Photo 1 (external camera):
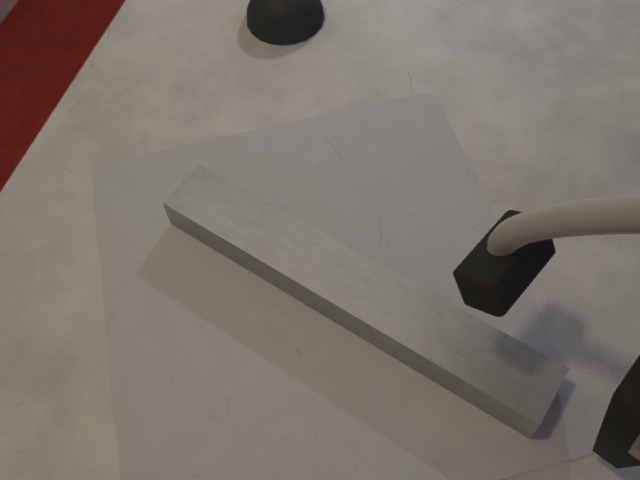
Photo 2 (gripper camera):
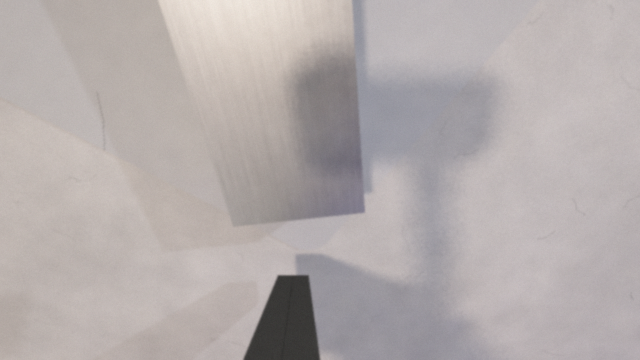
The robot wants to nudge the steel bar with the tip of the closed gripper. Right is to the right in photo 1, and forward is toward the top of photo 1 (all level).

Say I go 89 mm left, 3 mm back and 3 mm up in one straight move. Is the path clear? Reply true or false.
true
